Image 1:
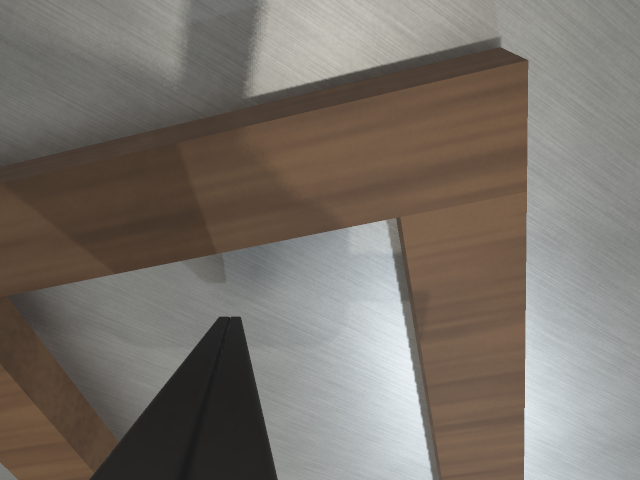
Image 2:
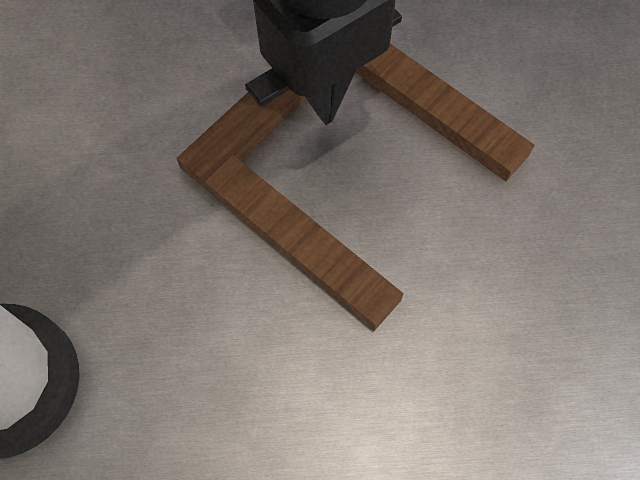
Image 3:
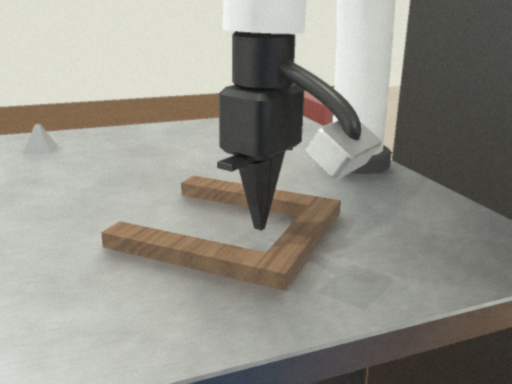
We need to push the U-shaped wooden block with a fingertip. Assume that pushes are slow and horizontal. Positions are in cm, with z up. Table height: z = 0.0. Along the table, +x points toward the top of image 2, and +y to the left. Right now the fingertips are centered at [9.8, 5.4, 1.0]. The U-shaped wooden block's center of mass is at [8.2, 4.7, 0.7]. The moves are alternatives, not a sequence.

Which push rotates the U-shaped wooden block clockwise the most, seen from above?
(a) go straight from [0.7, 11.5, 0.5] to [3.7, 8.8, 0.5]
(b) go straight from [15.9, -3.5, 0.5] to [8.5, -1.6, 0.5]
(b)

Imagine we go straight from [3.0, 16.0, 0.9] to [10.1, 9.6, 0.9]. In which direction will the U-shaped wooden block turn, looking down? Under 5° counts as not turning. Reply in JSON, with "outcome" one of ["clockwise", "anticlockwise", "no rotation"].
{"outcome": "clockwise"}

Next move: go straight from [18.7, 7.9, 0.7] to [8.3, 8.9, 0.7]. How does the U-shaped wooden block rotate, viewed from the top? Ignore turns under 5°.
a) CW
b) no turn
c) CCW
c

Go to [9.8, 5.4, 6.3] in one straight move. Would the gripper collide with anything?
No.

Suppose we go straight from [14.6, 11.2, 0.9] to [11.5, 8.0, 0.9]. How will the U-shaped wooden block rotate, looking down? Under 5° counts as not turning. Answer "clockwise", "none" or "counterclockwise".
none

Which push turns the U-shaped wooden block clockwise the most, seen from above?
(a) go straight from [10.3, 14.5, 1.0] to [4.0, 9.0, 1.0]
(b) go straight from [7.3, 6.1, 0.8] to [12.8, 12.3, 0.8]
(b)

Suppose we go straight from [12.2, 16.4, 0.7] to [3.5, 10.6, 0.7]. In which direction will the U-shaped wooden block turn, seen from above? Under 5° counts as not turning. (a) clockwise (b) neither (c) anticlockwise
c

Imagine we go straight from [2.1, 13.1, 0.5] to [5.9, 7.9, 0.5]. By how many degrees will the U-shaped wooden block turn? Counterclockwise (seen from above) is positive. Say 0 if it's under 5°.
0

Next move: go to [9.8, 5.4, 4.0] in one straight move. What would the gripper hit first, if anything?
Nothing
